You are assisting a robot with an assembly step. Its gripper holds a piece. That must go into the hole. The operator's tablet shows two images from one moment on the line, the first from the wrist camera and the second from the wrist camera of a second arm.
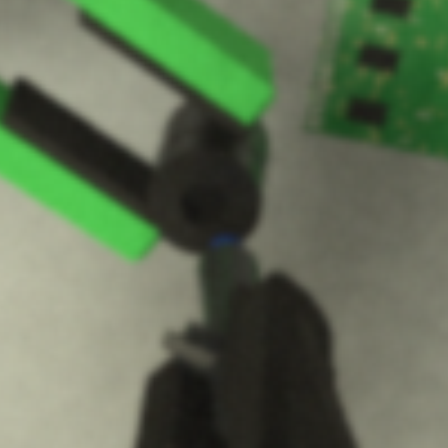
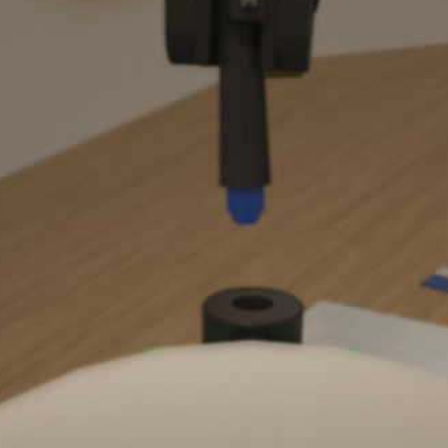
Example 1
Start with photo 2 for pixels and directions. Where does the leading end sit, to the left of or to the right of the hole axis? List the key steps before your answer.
Leading end at (246, 222), hole at (252, 303)
Gap along the axis ≈ 11.5 mm
Pushed straight in, it lands at (244, 294)
Its miss has a component of 8.1 px left
Scale that way ≈ 6.51 px/mm
Offset = 8.1 / 6.51 = 1.2 mm
Answer: Left

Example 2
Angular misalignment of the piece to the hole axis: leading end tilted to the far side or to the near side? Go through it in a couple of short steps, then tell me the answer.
If it were straight, the piece would be seen about 75° from end-on
It's seen about 80° from end-on
Its rear end leans 80 - 75 = 5° to the far side, so its leading end points to the near side
Answer: Near side

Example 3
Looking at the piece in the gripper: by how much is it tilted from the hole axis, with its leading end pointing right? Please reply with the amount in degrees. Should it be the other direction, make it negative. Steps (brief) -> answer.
Leading end at (246, 222)
30 mm back along its center line: (239, 8)
If it were straight, that would be at (249, 7)
The difference has a component of 9.8 px left
At about 7.3 px/mm, that's 9.8 / 7.3 = 1.3 mm
Its rear end leans asin(1.3 / 30) = 2° that way, so its leading end points right
Answer: 2

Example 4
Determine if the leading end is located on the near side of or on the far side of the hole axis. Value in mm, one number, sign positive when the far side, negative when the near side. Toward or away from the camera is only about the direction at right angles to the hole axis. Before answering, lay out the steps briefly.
Photo 2: leading end at (246, 222), hole at (252, 303)
Photo 1: leading end at (226, 250), hole at (203, 204)
Let g be the gap along the axis, d the offset away from photo 2's camera, and s the offset to the right in photo 2
s ≈ -1.2 mm
In photo 2 it looks 12.1 mm out along the axis: 0.93 g + 0.37 d = 12.1
In photo 1 it looks 3.9 mm across the axis (right is positive): 0.89 d - 0.46 s = 3.9
Solving: g = 11.5 mm, d = 3.8 mm
Answer: 3.8
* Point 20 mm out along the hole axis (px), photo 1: (191, 269)
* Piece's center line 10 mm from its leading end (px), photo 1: (229, 286)
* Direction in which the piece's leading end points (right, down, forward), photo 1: [-0.06, -0.48, 0.88]
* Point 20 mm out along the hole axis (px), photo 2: (255, 171)
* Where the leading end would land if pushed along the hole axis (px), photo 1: (231, 214)

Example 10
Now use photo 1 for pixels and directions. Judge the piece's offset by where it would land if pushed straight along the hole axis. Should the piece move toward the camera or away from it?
toward

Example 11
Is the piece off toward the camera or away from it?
away
